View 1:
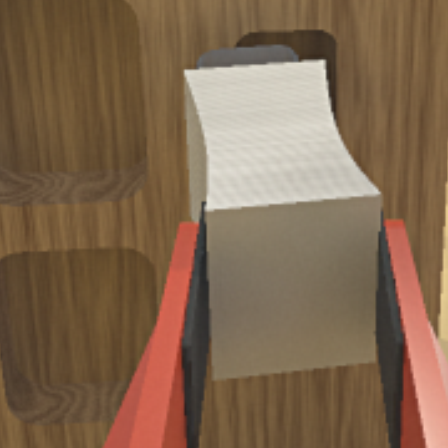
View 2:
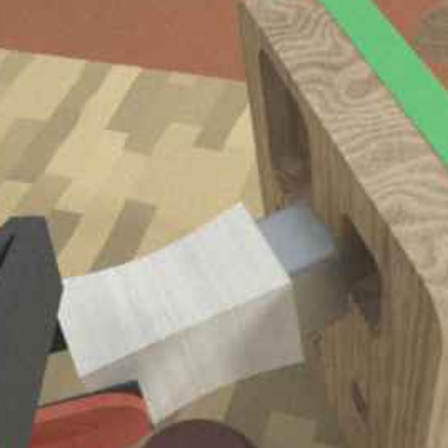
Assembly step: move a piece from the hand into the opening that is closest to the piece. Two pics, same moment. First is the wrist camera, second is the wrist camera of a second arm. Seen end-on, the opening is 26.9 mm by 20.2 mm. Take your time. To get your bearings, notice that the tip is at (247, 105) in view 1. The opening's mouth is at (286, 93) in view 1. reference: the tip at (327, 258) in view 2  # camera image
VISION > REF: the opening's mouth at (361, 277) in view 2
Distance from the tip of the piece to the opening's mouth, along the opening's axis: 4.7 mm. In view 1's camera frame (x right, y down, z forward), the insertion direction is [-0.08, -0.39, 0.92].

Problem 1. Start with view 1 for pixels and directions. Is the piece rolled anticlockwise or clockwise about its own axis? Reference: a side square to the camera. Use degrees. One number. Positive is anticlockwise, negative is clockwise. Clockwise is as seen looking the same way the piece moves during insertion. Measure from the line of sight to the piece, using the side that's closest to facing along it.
-11.5

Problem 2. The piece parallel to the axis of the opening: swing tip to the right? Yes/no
Yes

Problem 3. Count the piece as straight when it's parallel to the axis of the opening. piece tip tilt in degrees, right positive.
-4.3

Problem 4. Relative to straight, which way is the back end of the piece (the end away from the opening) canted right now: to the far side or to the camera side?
Far side

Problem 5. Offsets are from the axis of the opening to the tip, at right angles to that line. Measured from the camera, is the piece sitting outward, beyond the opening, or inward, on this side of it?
Inward
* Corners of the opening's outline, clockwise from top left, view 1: (233, 32), (337, 28), (336, 151), (237, 155)
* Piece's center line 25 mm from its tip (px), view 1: (264, 172)
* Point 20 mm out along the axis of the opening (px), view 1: (294, 140)
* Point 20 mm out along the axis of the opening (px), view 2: (276, 307)
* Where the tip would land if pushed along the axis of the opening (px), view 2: (346, 252)
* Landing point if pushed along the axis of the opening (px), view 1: (246, 94)

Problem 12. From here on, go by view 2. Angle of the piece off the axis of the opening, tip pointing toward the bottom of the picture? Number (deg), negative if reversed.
-5.0

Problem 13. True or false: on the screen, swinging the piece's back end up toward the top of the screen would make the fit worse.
False
